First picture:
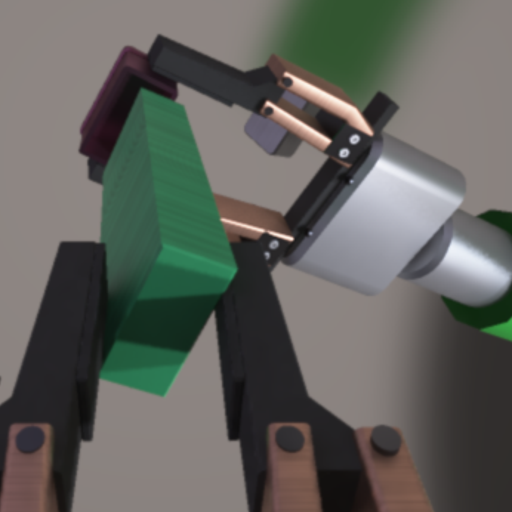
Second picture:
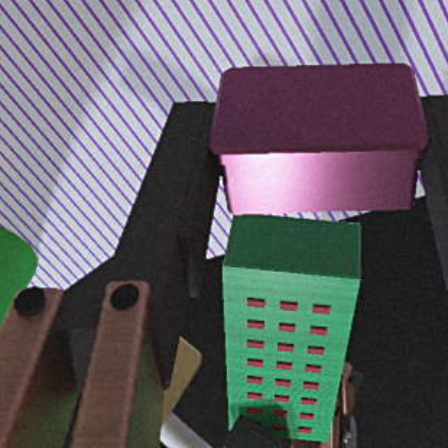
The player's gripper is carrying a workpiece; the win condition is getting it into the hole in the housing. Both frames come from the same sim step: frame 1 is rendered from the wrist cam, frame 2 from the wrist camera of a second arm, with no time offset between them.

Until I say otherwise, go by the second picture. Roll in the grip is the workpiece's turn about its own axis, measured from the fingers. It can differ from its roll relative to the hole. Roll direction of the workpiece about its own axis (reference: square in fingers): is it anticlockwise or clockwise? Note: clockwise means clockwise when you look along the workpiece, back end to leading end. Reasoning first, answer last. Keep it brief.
Across its leading end, its midline runs from [230, 236] to [358, 248]
Square in the fingers, that would run from [240, 214] to [352, 272]
So it's rolled about 24° clockwise
Answer: Clockwise

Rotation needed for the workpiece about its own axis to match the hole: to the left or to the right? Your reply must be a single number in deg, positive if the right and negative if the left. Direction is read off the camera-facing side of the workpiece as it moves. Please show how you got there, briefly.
Across its leading end, its midline runs from [230, 236] to [358, 248]
Matched to the hole, that would run from [229, 241] to [358, 244]
So it's rolled about 5° to the left
Answer: 5

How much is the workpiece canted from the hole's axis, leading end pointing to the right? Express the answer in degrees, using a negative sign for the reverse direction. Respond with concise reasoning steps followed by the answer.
Leading end at [294, 242]
50 mm back along its center line: [287, 332]
If it were straight, that would be at [300, 331]
The difference has a component of 13.5 px to the left
At about 3.06 px/mm, that's 13.5 / 3.06 = 4.4 mm
Its back end leans asin(4.4 / 50) = 5° that way, so its leading end points to the right
Answer: 5

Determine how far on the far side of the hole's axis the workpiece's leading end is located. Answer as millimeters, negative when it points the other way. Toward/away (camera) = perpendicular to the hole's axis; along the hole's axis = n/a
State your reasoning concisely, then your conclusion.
The second picture: leading end at [294, 242], hole at [319, 169]
The first picture: leading end at [142, 139], hole at [127, 123]
Let g be the gap along the axis, d the offset away from the second picture's camera, and s the offset to the right in the second picture
s ≈ -7.8 mm
In the second picture it looks 19.6 mm out along the axis: 0.63 g - 0.77 d - 0.03 s = 19.6
In the first picture it looks 6.2 mm across the axis (right is positive): -0.9 d - 0.44 s = 6.2
Solving: g = 27.0 mm, d = -3.1 mm
Answer: -3.1
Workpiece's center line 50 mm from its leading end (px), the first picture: [149, 198]
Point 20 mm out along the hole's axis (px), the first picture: [126, 143]
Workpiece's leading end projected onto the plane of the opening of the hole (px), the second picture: [289, 181]
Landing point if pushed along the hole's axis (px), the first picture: [143, 111]
